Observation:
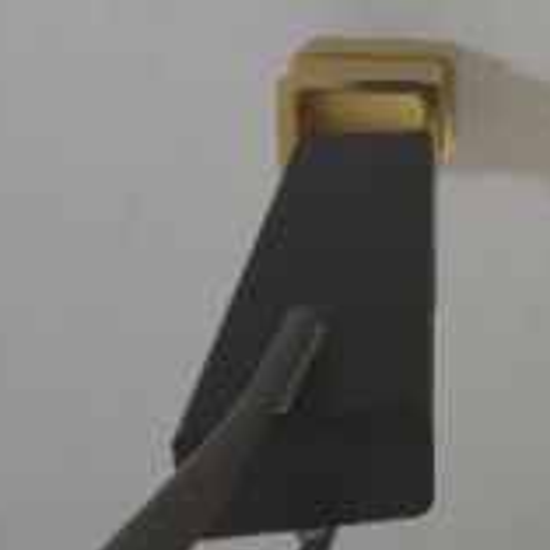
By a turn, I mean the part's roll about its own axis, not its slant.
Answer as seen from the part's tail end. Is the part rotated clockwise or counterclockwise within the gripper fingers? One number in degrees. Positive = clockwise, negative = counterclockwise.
+11
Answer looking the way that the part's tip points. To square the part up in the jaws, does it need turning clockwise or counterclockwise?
Counterclockwise
